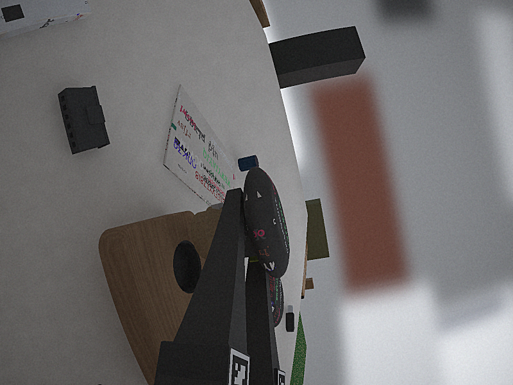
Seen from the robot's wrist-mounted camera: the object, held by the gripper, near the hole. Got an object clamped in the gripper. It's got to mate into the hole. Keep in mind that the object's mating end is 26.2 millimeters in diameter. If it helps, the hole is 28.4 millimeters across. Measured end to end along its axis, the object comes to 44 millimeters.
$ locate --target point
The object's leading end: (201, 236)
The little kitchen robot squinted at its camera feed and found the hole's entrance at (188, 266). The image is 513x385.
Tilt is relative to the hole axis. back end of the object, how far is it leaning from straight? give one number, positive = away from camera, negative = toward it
+3°
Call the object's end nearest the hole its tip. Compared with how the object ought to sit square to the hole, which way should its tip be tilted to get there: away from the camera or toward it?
Away from the camera
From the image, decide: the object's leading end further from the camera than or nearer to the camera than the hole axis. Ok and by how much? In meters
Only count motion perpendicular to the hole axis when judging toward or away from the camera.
further, 0.0008 m
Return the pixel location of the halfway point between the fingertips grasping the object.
(248, 215)
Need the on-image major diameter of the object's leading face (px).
45 px
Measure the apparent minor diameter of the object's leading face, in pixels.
19 px
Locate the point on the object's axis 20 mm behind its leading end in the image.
(235, 229)
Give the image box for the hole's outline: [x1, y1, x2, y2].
[174, 242, 200, 291]
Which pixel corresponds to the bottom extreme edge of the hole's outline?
(192, 291)
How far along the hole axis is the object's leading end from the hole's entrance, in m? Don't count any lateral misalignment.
0.0104 m
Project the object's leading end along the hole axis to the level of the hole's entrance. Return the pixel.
(185, 238)
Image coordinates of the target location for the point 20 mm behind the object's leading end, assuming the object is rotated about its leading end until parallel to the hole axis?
(235, 231)
